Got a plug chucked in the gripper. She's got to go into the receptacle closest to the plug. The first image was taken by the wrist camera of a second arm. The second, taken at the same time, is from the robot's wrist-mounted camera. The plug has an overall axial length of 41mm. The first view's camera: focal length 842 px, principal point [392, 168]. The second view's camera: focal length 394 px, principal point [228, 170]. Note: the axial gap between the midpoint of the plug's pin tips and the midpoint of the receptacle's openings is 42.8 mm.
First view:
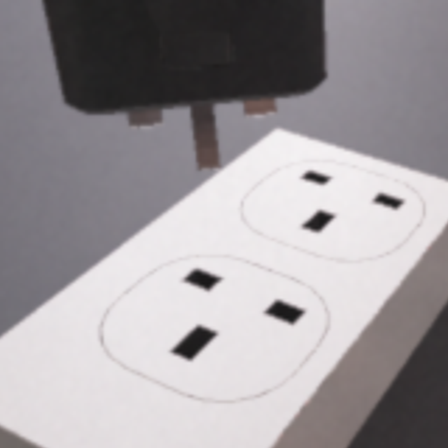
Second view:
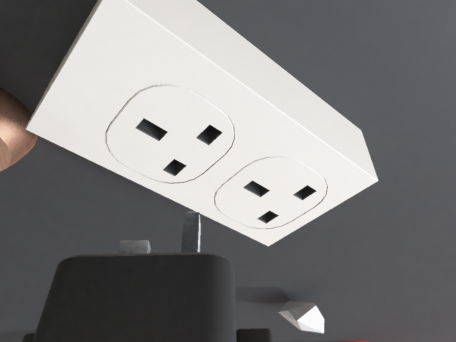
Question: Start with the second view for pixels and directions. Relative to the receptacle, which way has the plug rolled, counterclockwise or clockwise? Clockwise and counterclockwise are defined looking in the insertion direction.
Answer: counterclockwise
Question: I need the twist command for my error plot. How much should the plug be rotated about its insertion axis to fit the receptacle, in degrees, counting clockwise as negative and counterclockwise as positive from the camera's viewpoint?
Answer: -40°
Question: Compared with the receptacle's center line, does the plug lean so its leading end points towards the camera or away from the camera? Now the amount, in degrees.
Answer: away, 3°
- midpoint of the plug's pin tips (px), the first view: [206, 140]
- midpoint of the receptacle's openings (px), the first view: [216, 320]
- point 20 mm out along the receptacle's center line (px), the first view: [211, 245]
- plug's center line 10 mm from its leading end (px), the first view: [200, 92]
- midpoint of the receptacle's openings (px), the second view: [169, 140]
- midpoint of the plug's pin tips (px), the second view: [162, 242]
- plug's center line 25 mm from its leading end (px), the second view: [151, 329]
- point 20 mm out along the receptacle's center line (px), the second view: [163, 181]
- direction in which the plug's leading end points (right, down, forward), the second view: [-0.02, -0.70, 0.71]
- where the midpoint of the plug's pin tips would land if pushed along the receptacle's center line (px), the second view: [176, 141]
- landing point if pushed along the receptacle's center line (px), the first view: [219, 313]
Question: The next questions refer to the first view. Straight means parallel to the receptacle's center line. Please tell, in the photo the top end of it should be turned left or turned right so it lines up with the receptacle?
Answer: right
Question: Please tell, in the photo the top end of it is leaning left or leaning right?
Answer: left
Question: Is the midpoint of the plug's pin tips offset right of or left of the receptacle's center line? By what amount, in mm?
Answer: right, 0.6 mm
